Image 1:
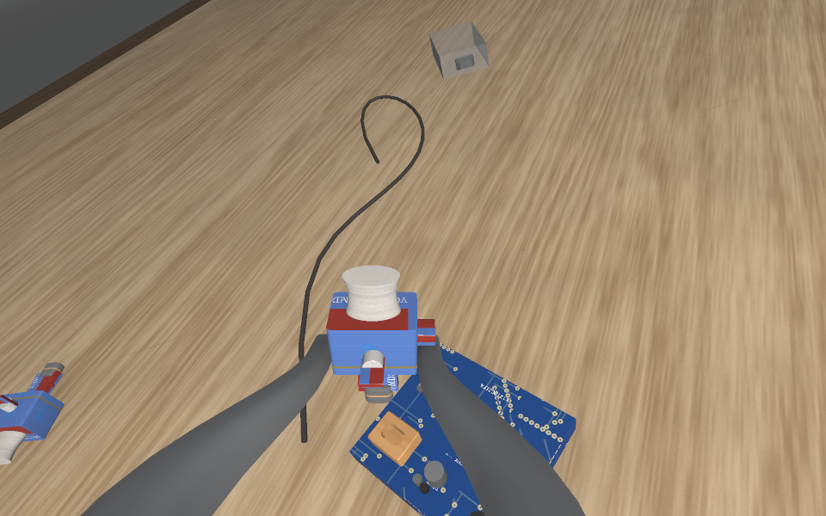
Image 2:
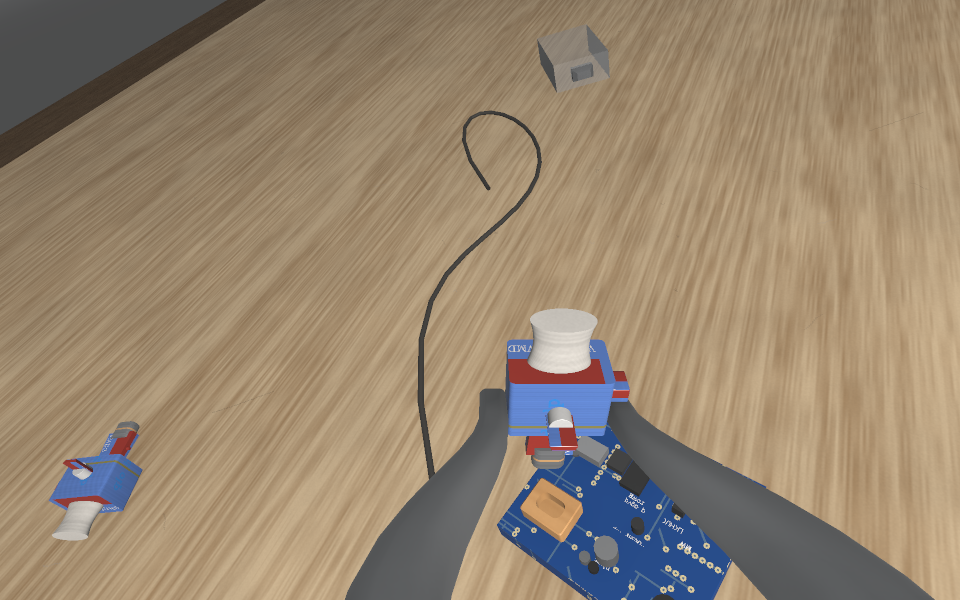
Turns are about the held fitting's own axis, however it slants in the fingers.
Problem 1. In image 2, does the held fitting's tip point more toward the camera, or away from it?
Away
